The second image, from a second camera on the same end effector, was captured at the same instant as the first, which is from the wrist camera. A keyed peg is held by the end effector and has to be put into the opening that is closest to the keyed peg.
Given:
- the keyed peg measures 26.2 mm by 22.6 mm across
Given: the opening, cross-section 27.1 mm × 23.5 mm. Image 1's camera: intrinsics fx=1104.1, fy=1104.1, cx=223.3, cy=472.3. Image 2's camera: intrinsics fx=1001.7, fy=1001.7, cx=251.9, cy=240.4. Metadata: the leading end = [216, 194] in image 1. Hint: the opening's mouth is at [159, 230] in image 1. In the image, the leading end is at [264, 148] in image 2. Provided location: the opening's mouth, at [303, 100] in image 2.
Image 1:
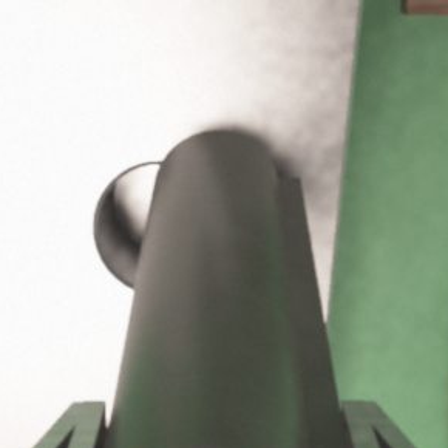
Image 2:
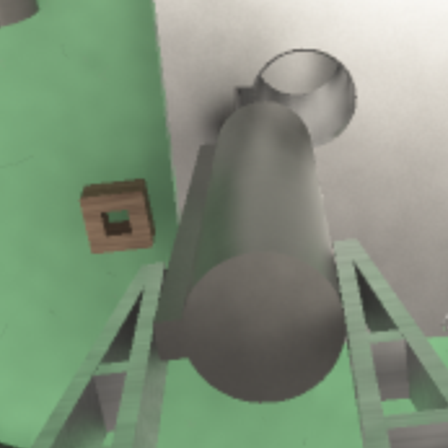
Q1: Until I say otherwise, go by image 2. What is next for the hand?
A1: Tilt the keyed peg's tail end 10° away from the viewer, pivoting on its leading end. Roll it 4° clockwise, as seen from its tail end. Move the keyed peg 10.2 mm to the right and 8.3 mm toward the viewer. Then push it straight in.
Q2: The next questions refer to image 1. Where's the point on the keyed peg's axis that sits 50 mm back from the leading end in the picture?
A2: [212, 309]
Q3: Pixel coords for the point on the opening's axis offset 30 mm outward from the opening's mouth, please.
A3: [150, 264]
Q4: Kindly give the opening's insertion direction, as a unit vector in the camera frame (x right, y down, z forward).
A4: [0.00, -0.39, 0.92]
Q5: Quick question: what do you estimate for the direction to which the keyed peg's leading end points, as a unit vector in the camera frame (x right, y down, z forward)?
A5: [0.00, -0.54, 0.84]
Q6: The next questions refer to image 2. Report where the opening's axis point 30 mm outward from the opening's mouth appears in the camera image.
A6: [310, 149]
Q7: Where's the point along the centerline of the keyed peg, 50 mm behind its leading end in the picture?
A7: [264, 210]
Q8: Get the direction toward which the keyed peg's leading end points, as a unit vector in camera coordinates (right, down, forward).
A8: [0.01, -0.32, 0.95]
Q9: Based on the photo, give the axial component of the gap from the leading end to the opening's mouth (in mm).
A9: 8.0 mm
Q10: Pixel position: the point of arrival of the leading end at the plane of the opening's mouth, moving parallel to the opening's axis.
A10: [263, 135]
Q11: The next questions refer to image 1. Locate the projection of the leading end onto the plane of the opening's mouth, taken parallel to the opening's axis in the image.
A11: [216, 187]
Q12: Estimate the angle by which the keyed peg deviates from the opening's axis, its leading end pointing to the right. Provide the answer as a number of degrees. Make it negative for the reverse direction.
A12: 0
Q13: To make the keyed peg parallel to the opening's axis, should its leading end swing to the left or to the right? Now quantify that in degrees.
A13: 0°
